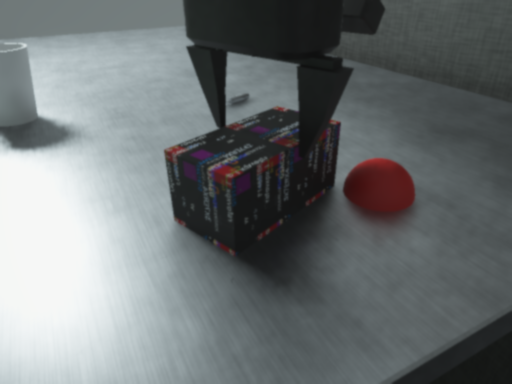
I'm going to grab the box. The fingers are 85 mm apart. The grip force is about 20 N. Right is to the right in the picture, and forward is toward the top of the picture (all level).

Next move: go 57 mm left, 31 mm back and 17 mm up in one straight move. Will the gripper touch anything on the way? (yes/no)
no
